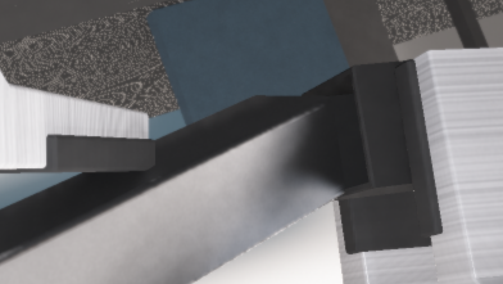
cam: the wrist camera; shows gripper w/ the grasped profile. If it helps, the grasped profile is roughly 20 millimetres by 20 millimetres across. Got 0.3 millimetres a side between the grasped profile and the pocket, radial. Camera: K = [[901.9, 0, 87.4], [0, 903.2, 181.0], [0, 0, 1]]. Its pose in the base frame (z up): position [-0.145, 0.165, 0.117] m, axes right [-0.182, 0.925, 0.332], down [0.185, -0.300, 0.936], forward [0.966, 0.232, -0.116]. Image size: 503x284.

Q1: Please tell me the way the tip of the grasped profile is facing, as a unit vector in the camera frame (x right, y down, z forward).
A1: [0.75, -0.34, 0.57]
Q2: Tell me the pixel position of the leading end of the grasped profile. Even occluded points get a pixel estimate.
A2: (296, 144)
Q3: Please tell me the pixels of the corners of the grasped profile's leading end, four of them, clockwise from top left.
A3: (249, 95), (331, 96), (346, 195), (265, 186)
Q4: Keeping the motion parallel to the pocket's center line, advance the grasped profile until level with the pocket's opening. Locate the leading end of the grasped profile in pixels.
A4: (324, 141)
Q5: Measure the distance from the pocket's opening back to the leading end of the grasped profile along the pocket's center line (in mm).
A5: 6.0 mm
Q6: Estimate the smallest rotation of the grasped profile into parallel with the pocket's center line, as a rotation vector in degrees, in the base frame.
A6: [19, -4, 21]
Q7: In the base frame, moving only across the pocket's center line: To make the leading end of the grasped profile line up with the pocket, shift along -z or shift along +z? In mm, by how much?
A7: +z, 0.3 mm
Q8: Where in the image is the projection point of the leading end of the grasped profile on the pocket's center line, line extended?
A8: (306, 140)
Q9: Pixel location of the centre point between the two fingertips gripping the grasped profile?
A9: (102, 259)
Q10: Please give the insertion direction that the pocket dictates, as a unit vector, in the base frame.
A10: [0.00, 0.98, 0.20]
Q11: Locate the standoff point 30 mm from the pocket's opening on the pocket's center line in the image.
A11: (188, 153)
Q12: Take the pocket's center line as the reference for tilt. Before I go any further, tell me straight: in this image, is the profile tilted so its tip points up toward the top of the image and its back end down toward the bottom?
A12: Yes
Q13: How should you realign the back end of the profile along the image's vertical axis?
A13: Tilt it up
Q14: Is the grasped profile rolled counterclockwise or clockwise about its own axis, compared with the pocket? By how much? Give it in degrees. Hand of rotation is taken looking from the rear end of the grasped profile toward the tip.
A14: Clockwise, 18.8°
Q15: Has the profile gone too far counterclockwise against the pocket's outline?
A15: No
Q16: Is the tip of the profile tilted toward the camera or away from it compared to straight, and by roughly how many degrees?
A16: Away from the camera, 24.5°
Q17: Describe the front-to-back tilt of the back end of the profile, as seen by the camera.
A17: Leaning toward the camera
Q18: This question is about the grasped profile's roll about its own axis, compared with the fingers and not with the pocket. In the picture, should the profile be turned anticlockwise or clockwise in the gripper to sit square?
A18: anticlockwise
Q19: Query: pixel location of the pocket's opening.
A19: (334, 137)
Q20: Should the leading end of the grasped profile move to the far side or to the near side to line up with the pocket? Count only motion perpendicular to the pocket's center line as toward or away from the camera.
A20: Near side
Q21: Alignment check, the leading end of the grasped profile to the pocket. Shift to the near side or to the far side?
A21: Near side
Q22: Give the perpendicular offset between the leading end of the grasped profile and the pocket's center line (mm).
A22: 4.2 mm
